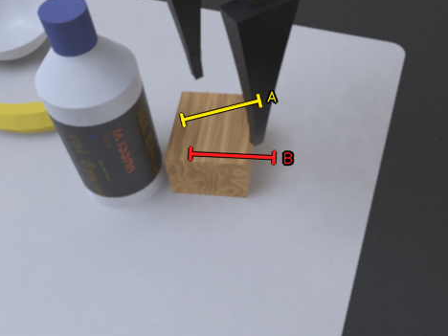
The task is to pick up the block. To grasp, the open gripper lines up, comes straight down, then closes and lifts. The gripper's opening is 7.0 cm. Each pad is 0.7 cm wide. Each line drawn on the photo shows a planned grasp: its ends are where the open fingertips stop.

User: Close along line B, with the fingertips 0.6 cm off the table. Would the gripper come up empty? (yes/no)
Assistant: yes
